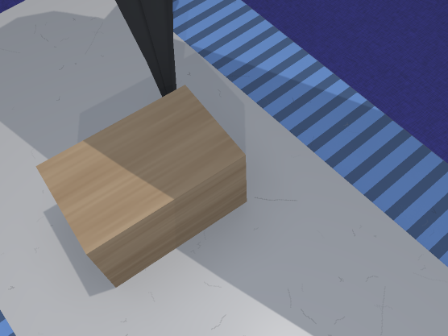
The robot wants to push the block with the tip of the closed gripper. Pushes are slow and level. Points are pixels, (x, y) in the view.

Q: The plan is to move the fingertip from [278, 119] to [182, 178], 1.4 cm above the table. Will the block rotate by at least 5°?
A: No.
